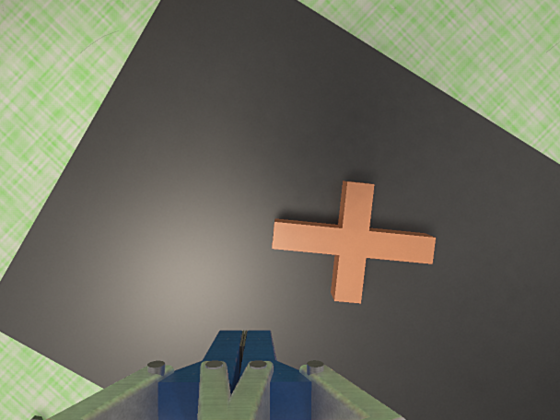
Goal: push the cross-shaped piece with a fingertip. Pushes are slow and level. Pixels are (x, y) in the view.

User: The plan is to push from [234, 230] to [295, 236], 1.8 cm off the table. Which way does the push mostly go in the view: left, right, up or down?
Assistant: right

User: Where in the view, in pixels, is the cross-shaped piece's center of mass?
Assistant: [351, 240]

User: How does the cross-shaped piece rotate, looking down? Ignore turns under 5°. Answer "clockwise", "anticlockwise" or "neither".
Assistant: neither
